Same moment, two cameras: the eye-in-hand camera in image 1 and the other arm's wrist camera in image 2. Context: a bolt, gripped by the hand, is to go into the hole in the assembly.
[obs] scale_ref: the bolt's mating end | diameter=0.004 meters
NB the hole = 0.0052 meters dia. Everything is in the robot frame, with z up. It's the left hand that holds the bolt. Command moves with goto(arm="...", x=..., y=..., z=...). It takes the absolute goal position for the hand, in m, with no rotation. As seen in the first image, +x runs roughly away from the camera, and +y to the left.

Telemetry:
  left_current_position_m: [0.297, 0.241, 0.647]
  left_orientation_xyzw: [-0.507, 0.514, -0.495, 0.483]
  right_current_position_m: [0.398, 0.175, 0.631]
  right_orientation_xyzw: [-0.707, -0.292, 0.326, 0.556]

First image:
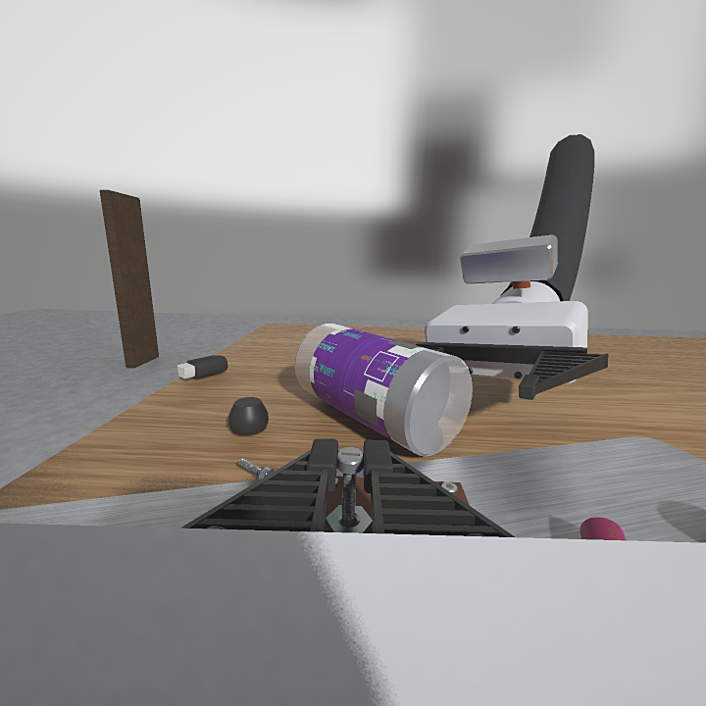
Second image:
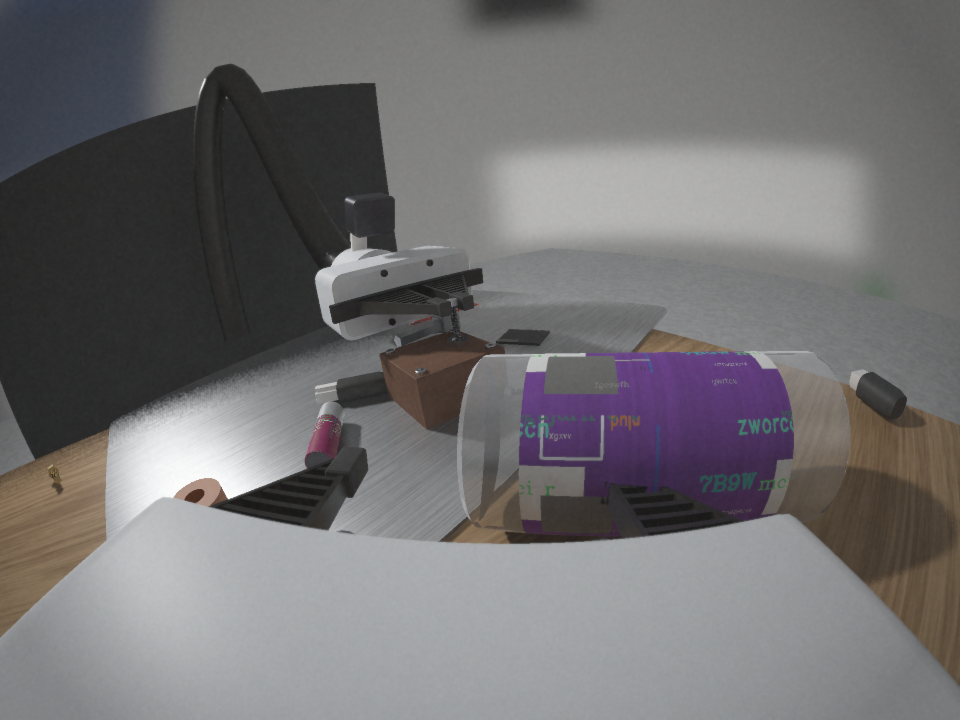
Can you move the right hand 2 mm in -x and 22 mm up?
goto(arm="right", x=0.396, y=0.175, z=0.653)
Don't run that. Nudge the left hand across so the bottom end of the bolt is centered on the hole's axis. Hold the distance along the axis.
goto(arm="left", x=0.297, y=0.241, z=0.647)
